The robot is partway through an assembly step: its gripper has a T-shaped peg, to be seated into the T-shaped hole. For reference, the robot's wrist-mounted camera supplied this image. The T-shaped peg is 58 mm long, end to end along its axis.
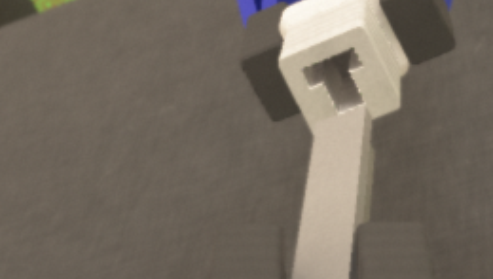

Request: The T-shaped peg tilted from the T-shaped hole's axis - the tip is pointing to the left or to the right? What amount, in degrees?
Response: right, 1°
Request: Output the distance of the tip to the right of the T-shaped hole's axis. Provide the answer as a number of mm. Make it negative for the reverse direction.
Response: 3
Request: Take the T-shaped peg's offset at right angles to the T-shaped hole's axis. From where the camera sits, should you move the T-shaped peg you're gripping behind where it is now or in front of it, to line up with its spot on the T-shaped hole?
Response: In front
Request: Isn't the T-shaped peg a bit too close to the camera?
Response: No
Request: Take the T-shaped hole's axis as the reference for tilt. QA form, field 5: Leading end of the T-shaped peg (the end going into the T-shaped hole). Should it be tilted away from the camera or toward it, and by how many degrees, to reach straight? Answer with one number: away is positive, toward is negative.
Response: 12°
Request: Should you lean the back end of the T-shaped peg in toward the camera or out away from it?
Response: toward
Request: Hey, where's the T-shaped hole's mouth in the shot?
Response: x=339, y=83
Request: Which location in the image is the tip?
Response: x=352, y=134
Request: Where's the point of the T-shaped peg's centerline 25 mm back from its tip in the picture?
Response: x=340, y=245
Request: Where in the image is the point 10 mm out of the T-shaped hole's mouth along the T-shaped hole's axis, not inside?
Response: x=336, y=108
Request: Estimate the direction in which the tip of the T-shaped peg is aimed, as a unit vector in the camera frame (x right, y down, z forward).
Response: [0.13, -0.42, 0.90]
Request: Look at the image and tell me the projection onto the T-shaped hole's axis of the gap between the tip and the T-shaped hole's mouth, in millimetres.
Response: 12 mm
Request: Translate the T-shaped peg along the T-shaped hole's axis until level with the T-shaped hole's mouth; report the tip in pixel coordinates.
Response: x=355, y=102
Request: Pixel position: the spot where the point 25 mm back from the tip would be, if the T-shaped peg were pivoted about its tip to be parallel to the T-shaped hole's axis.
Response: x=345, y=214
